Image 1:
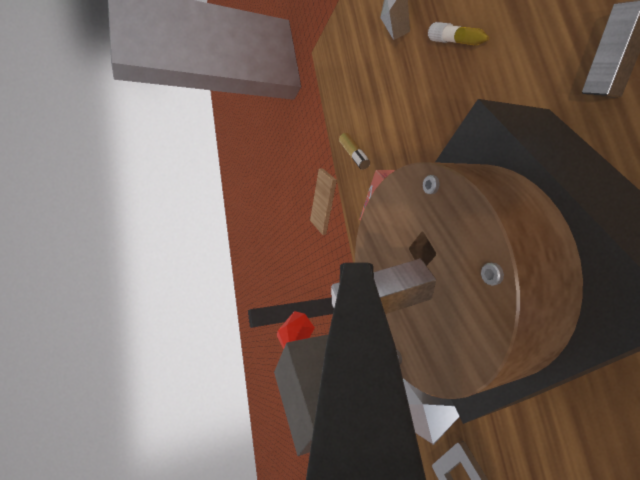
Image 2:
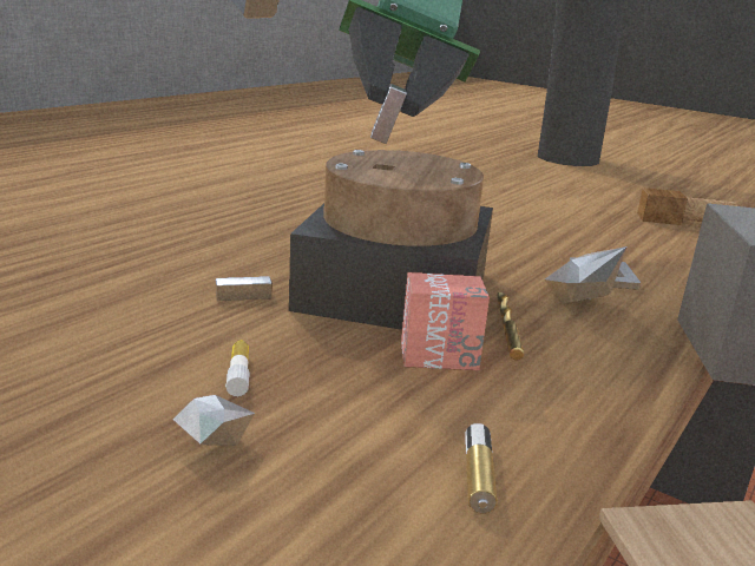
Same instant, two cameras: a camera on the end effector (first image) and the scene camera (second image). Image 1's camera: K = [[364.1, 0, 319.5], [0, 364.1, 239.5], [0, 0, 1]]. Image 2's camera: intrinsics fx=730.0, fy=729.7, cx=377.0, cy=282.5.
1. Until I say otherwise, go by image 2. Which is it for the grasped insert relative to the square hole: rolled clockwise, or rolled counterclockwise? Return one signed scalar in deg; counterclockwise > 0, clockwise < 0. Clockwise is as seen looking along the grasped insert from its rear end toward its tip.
12
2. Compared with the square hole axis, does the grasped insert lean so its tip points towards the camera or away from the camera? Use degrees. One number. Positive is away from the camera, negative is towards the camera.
3
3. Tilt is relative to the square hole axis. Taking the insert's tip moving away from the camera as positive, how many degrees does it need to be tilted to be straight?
-3°
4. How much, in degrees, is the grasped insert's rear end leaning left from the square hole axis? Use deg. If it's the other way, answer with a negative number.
-18
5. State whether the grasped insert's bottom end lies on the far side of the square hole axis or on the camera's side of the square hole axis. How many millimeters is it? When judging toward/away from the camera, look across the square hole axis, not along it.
17.3 mm to the far side
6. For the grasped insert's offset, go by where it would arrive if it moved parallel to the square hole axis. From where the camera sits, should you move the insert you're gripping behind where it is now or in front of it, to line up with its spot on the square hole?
In front
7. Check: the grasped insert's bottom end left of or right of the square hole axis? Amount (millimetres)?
4.4 mm left
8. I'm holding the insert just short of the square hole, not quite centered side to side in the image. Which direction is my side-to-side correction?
Rightward.
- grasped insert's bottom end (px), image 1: (427, 278)
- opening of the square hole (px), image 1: (421, 251)
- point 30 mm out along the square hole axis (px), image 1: (355, 257)
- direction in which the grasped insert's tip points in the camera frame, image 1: [0.95, -0.26, 0.19]
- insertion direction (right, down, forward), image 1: [0.90, -0.06, 0.43]
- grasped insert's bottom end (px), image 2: (378, 139)
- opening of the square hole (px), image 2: (383, 167)
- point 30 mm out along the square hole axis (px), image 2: (387, 114)
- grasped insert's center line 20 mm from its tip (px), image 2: (390, 107)
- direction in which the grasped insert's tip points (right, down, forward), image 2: [-0.37, 0.83, 0.42]
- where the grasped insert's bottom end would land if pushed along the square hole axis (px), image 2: (376, 159)
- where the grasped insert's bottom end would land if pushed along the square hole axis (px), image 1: (454, 274)
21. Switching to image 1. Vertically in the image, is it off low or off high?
Low
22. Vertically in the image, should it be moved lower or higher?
Higher
